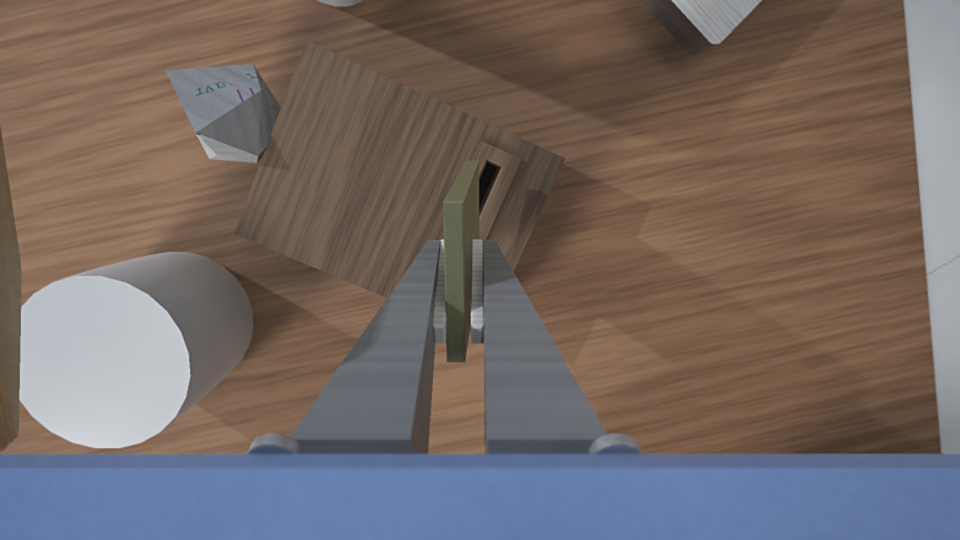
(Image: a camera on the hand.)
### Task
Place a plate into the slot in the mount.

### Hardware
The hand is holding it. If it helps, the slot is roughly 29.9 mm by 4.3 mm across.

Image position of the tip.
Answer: [473, 215]

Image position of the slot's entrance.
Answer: [472, 213]

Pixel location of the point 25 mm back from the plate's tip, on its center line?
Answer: [466, 240]

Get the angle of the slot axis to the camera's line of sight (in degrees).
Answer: 4

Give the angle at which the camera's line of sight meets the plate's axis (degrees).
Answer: 13

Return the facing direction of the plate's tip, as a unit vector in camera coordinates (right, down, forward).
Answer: [0.05, -0.30, 0.95]

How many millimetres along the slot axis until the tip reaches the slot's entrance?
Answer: Unclear when looking along the axis: roughly 2 to 18 mm. A side view would settle it.

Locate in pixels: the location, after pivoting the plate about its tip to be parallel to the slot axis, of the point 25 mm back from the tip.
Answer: [474, 224]

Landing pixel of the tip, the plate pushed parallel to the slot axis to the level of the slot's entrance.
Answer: [472, 212]

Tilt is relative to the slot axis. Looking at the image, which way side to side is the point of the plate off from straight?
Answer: Right

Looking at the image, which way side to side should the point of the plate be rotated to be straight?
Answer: Left

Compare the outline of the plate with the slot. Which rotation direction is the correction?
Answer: Clockwise

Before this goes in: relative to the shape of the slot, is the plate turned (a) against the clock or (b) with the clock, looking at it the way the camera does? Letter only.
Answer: a

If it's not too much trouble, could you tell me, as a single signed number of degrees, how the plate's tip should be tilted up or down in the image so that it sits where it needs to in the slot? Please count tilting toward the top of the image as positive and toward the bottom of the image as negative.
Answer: -8°

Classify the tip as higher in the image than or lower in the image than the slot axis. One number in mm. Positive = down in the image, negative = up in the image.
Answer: 0

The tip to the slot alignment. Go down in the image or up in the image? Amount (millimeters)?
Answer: 0 mm
